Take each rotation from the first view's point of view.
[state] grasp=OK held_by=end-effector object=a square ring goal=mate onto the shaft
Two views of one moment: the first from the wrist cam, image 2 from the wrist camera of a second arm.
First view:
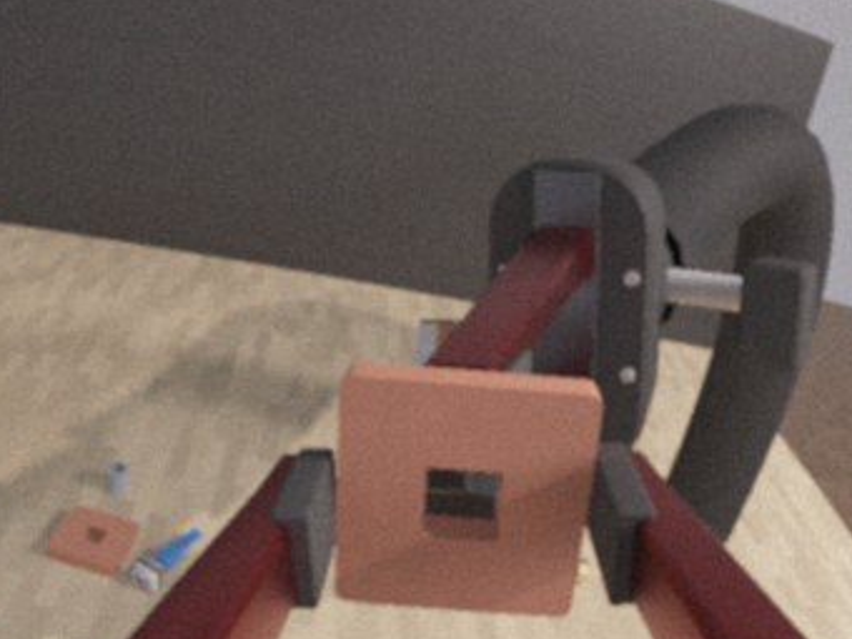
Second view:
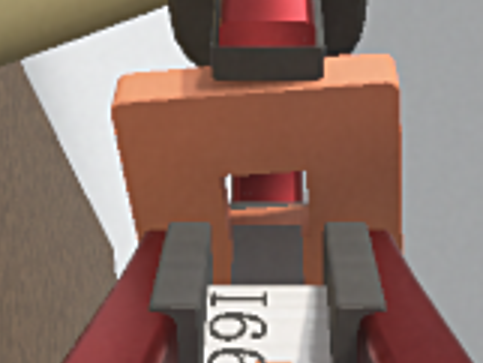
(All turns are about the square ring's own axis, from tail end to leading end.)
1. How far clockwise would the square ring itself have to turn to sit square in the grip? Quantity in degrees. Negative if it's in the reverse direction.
-5
